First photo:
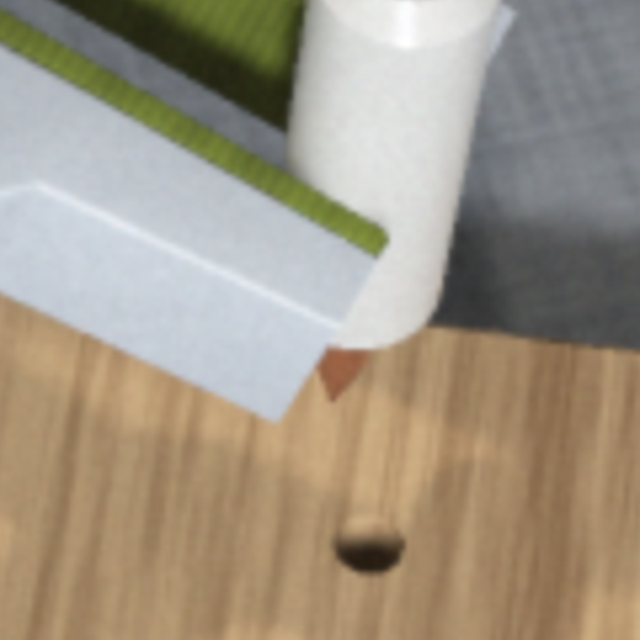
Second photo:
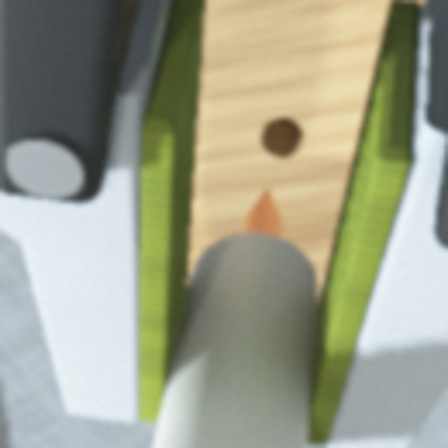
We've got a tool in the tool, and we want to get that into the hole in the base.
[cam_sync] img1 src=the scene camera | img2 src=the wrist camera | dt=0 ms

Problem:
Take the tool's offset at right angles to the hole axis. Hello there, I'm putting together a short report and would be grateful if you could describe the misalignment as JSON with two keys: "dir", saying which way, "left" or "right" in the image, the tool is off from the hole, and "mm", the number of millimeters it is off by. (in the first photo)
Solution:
{"dir": "left", "mm": 3.5}
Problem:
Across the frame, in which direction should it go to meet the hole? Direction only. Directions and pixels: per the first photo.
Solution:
right
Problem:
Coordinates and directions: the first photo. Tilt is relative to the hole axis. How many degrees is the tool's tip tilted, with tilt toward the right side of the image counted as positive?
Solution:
-3°
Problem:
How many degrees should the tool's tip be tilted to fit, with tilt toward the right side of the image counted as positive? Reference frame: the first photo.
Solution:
3°
